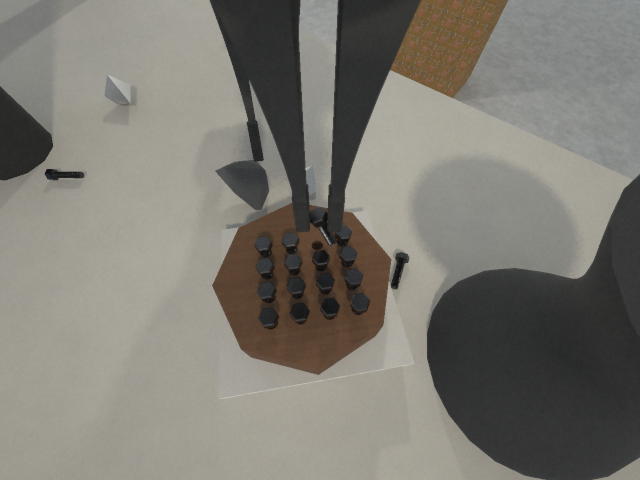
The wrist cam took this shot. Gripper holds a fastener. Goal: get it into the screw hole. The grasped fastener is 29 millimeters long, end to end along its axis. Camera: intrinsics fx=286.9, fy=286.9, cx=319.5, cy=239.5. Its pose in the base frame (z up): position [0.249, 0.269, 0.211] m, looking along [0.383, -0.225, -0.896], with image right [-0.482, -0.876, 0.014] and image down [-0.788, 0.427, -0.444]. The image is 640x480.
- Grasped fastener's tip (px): (331, 241)
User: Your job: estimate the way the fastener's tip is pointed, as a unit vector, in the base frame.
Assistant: [-0.24, -0.24, -0.94]
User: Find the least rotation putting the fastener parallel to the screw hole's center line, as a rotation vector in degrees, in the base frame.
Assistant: [15, -10, -2]
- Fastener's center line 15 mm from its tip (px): (324, 228)
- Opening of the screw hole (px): (317, 245)
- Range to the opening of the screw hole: 18.3 cm
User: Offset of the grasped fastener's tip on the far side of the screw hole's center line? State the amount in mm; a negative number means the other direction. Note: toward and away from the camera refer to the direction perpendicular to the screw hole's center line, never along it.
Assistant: -2.8
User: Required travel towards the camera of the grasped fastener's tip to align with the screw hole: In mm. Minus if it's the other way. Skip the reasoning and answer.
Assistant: -2.8
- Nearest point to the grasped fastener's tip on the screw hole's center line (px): (317, 237)
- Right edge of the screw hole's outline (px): (322, 245)
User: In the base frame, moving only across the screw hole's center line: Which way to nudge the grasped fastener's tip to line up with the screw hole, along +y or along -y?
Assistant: +y
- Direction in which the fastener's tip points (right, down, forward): [0.31, 0.51, 0.80]
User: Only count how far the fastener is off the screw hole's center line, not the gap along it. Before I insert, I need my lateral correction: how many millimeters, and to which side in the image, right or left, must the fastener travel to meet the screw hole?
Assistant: 9.1 mm, left
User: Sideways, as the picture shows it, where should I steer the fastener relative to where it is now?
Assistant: Further left
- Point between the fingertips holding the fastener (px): (318, 224)
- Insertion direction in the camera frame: [0.00, 0.52, 0.86]
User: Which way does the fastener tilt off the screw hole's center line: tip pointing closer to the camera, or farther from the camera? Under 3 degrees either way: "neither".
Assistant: neither
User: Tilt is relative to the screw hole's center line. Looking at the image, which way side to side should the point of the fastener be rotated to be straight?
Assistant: Left
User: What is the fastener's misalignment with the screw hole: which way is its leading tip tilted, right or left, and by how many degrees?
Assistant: Right, 18 degrees
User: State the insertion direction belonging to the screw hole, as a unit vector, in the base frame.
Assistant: [-0.08, 0.03, -1.00]
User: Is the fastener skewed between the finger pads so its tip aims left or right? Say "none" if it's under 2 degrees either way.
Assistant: Right
